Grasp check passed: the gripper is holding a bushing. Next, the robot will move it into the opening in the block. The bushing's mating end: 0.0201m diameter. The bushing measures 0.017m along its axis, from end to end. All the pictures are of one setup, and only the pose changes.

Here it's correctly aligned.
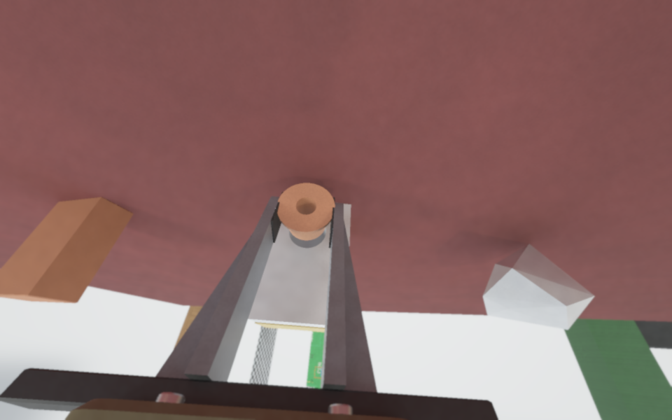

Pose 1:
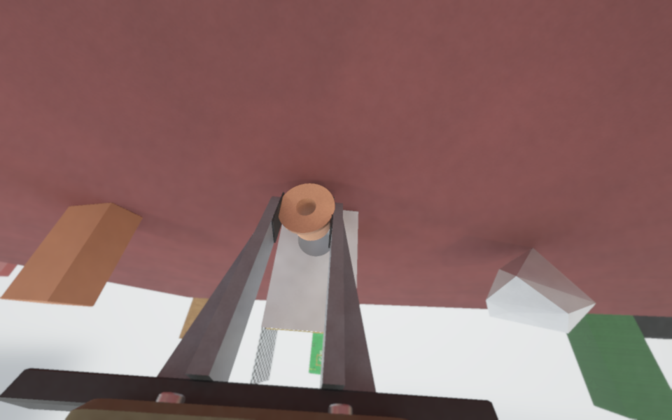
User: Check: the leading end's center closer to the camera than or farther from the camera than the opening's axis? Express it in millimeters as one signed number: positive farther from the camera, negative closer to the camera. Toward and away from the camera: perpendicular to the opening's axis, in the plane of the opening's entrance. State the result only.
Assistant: 3.7
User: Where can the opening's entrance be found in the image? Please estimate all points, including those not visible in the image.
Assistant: (316, 238)

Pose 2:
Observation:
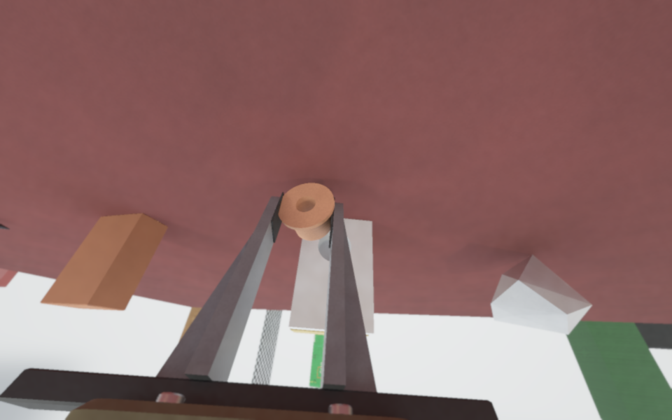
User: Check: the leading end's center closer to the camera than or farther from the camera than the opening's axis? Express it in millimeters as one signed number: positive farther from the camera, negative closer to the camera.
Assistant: 0.2
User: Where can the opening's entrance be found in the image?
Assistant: (334, 246)

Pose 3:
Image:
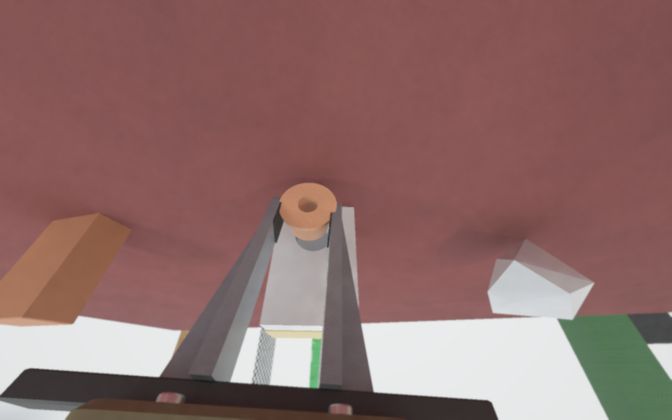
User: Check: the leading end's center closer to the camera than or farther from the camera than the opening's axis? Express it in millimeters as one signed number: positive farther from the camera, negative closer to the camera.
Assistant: -0.1
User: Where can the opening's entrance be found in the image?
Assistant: (313, 234)

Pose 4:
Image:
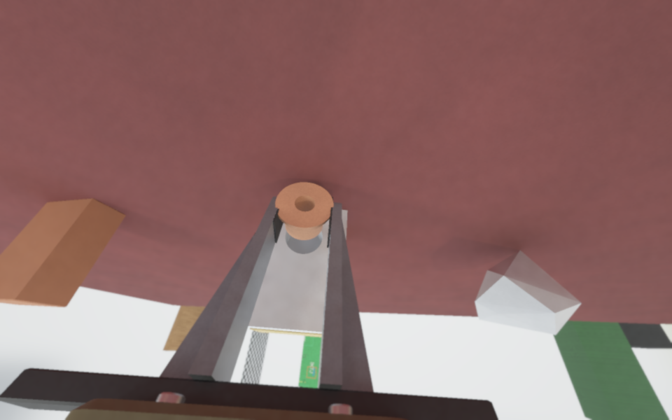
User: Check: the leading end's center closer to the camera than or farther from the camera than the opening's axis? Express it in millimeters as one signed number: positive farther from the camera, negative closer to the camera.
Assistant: 2.0
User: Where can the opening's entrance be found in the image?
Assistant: (304, 236)

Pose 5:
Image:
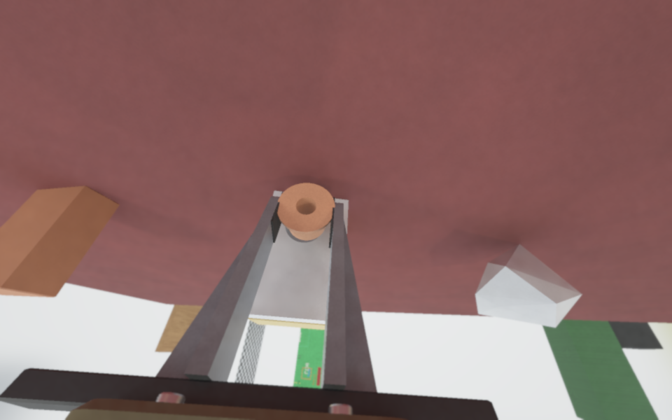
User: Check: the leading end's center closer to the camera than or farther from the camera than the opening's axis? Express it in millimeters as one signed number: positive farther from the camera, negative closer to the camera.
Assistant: -1.7
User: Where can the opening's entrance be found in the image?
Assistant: (304, 225)

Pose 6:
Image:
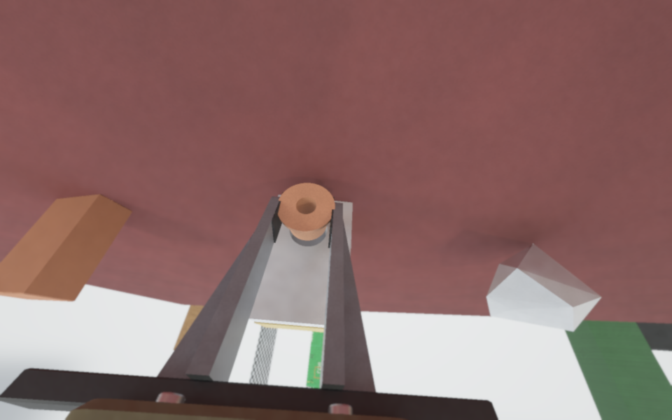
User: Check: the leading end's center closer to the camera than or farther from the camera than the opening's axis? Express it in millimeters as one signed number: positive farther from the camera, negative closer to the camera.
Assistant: 0.0
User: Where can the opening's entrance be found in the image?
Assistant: (308, 228)

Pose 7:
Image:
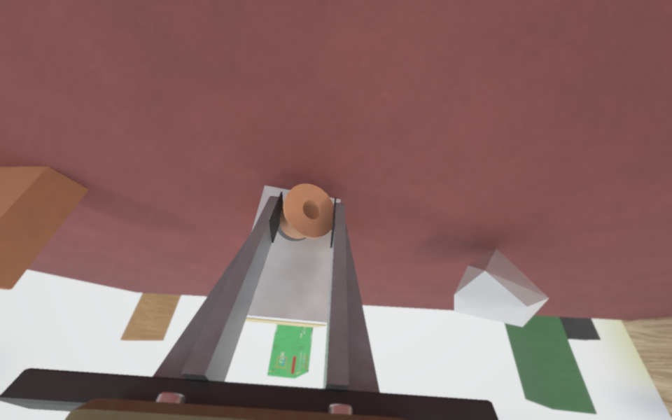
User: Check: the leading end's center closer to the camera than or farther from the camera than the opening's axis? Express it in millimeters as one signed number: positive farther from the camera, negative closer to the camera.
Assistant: -0.1
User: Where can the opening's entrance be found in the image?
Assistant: (295, 223)
